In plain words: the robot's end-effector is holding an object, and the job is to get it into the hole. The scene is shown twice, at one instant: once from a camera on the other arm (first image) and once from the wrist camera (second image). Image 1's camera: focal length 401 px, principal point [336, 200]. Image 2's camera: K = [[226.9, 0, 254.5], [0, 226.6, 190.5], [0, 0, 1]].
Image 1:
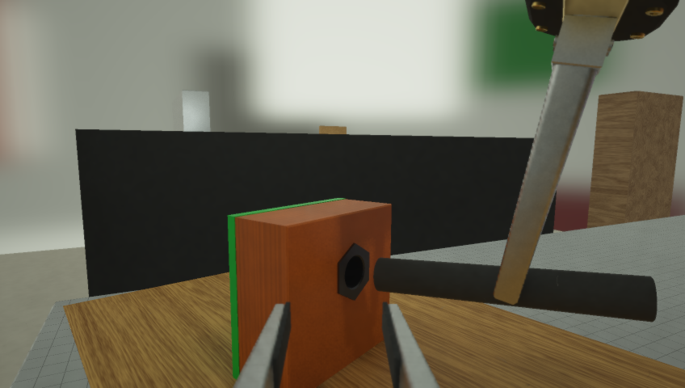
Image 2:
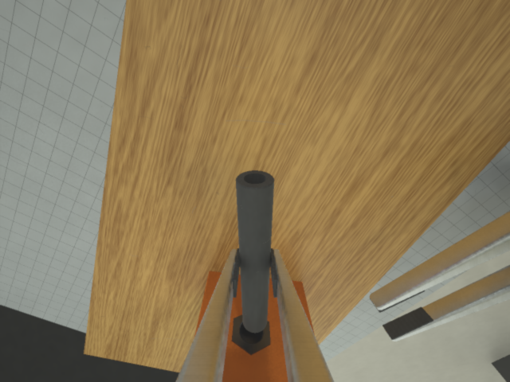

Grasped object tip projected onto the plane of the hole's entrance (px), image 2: [251, 333]

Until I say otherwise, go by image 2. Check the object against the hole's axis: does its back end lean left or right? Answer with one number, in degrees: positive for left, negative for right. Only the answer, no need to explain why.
8.3

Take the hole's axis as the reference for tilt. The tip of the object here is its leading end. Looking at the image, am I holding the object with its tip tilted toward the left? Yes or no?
No
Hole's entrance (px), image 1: [355, 272]
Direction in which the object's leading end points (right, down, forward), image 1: [-0.88, 0.00, 0.48]
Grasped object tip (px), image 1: [380, 274]
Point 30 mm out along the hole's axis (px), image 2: [258, 305]
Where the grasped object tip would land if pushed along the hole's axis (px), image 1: [355, 268]

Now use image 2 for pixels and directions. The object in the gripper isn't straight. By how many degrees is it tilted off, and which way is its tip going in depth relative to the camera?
6.4°, tip away from the camera

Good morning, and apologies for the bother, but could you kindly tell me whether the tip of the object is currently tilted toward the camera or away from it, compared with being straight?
Away
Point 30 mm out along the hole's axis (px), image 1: [401, 283]
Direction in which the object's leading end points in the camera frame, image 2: [0.00, 0.85, 0.52]
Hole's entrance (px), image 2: [251, 330]

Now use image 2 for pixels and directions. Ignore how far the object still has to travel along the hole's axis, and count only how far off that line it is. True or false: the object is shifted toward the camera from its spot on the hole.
True

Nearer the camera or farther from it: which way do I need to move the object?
Farther from it.
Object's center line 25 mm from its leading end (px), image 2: [255, 299]
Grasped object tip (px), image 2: [255, 319]

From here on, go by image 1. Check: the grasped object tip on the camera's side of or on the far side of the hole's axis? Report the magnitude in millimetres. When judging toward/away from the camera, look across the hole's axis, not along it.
0.7 mm to the camera's side
